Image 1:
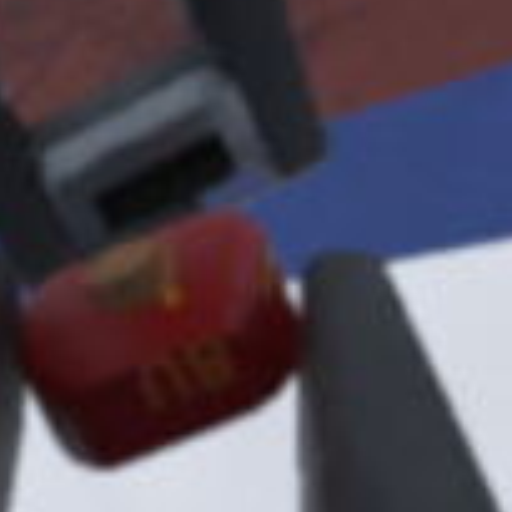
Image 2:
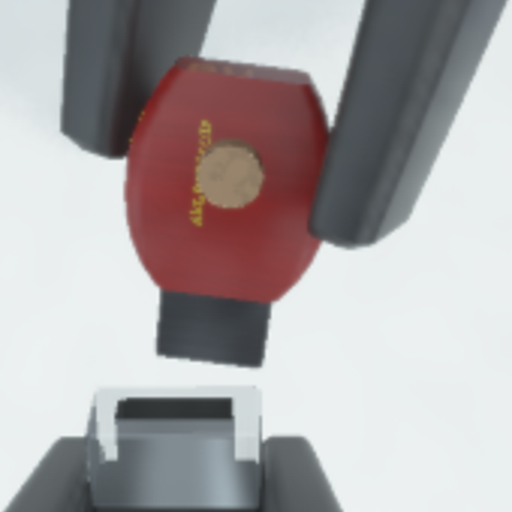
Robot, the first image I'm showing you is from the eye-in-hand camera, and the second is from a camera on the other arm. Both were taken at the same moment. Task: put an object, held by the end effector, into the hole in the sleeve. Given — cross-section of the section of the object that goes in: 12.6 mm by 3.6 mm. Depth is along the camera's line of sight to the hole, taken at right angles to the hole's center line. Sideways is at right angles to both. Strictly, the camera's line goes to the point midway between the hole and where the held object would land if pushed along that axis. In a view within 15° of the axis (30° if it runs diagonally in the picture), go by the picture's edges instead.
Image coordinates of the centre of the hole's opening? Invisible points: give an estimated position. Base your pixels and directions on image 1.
(166, 185)
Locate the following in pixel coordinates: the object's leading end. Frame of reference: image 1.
(144, 238)
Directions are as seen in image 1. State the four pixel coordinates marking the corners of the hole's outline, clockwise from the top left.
(89, 197), (219, 128), (241, 173), (113, 242)
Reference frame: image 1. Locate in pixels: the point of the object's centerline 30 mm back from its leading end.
(163, 379)
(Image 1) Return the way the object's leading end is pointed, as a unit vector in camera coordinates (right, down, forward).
[-0.10, -0.31, 0.95]
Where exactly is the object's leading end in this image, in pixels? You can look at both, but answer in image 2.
(209, 356)
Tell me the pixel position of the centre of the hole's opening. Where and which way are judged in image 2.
(174, 408)
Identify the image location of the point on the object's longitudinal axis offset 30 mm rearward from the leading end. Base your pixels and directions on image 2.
(239, 105)
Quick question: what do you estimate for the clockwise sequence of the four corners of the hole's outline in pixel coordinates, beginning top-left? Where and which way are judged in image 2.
(118, 398), (234, 397), (234, 419), (113, 420)
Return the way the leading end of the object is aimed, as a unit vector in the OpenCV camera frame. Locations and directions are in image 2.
[-0.10, 0.87, 0.49]
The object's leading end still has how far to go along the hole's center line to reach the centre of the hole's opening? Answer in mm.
6 mm
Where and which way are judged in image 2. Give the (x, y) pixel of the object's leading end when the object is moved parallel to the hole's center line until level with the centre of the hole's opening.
(210, 401)
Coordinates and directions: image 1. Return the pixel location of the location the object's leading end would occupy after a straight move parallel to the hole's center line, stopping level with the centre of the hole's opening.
(134, 219)
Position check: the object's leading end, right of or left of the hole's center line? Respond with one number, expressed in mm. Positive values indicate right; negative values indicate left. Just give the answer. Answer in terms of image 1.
-4
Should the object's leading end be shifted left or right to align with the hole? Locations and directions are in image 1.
Right
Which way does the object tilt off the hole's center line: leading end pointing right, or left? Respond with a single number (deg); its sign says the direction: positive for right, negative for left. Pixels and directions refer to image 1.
7
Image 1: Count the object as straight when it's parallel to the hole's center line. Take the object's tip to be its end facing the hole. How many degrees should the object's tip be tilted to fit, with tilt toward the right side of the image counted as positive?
-7°
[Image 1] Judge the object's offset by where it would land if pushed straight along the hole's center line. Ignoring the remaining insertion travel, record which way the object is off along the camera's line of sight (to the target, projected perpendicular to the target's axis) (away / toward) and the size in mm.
Away, 1 mm
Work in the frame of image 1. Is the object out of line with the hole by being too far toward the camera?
No
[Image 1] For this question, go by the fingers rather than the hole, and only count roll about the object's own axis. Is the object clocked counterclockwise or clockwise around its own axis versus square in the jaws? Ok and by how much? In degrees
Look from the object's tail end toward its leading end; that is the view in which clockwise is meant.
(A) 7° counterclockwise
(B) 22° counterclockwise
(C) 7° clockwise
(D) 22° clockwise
B
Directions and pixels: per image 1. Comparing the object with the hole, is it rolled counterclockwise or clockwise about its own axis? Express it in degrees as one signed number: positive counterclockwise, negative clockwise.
-3
